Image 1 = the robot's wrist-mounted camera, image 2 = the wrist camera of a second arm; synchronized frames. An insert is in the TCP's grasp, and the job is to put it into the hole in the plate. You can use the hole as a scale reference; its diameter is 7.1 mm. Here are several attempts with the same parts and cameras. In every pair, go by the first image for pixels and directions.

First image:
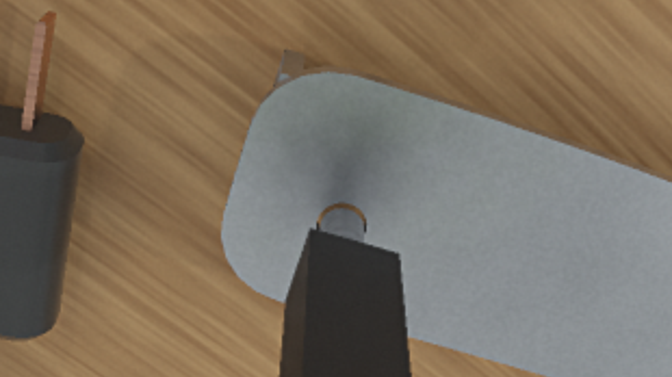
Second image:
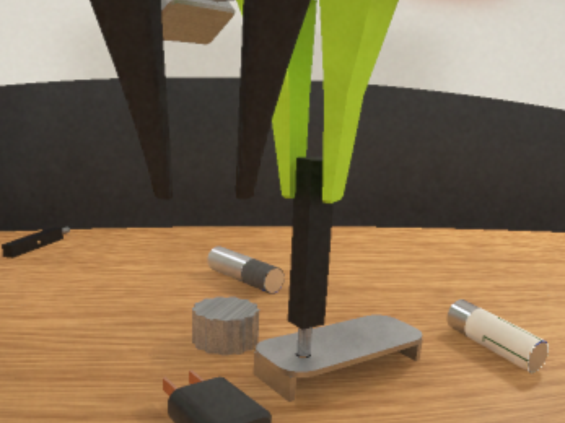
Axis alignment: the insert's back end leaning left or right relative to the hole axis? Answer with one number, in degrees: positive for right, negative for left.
0

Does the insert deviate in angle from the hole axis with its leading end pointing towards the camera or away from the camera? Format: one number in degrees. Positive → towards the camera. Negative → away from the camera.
0
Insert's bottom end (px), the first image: (341, 227)
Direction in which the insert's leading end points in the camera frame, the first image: [0.00, -0.63, 0.78]
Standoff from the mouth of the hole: 0.1 cm

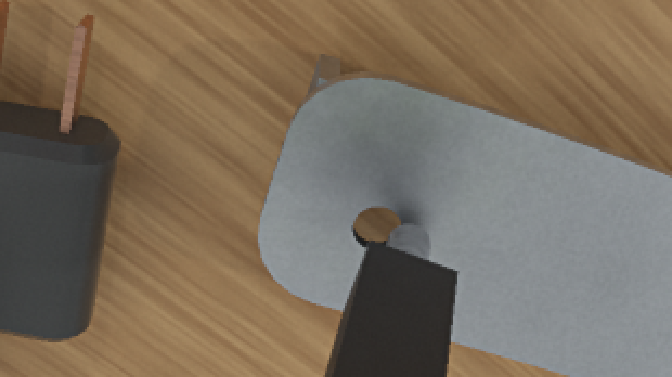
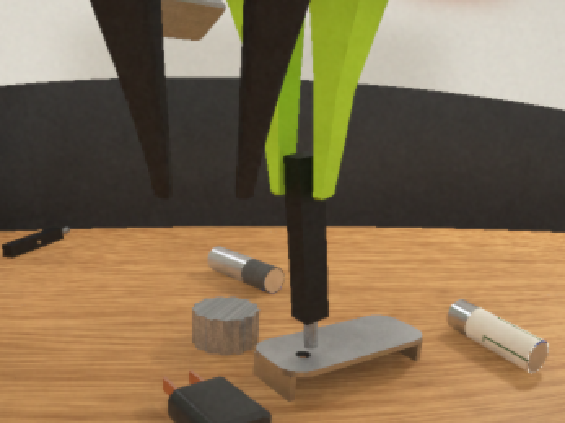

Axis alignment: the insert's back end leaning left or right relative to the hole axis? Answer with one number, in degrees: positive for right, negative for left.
-8

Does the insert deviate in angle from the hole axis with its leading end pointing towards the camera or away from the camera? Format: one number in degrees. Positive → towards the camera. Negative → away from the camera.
-2
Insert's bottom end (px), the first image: (409, 243)
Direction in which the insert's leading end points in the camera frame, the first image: [0.14, -0.60, 0.79]
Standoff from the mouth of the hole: 0.3 cm

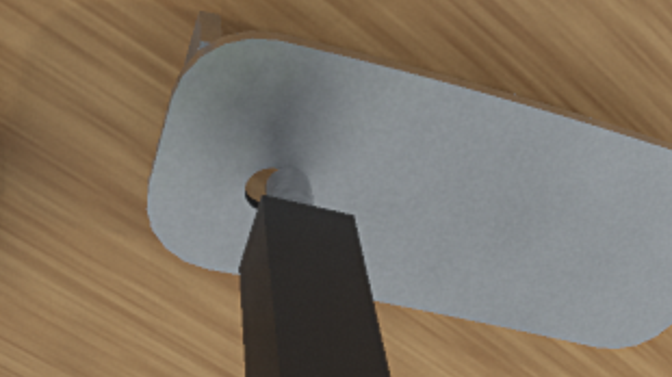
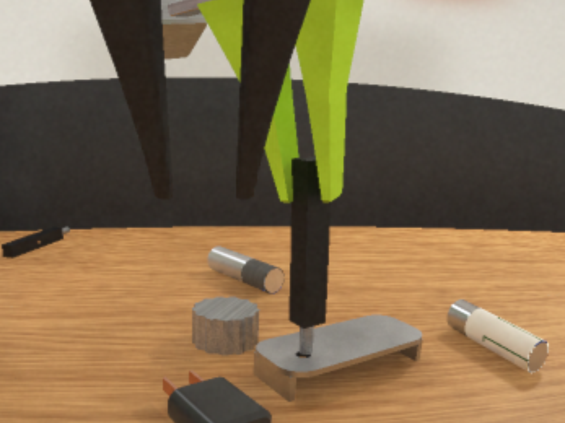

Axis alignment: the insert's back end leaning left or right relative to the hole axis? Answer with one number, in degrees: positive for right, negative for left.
-1

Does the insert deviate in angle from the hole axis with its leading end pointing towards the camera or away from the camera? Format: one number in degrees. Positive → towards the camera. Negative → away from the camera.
-1
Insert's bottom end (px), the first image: (288, 186)
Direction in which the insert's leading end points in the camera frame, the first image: [-0.10, -0.69, 0.72]
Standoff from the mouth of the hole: 0.0 cm
